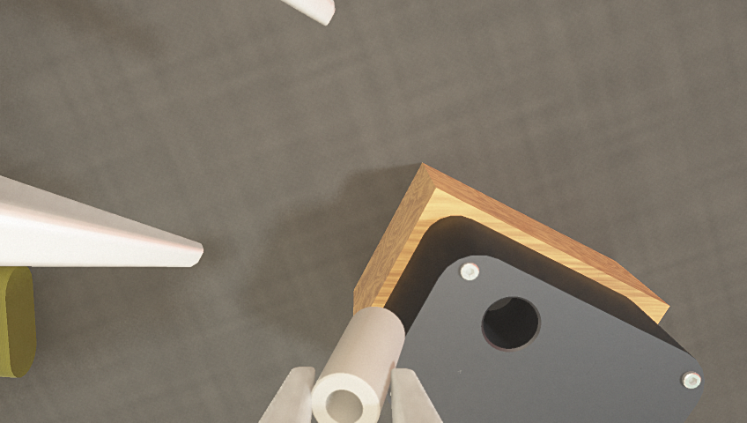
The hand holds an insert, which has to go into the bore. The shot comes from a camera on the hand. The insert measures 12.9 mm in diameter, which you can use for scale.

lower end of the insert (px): (376, 333)
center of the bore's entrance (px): (511, 324)
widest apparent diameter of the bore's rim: 56 px
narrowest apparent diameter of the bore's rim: 50 px
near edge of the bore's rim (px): (504, 299)
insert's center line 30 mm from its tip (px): (344, 406)
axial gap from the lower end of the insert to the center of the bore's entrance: 9.7 mm
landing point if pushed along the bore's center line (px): (375, 315)
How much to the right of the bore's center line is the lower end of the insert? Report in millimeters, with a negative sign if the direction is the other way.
-30.4
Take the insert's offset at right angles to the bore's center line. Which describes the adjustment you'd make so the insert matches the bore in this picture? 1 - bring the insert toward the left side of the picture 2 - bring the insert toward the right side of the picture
2
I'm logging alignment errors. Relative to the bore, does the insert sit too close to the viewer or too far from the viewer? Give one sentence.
It sits too close to the viewer.
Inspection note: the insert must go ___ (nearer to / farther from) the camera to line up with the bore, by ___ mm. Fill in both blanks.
Farther from, 12.2 mm
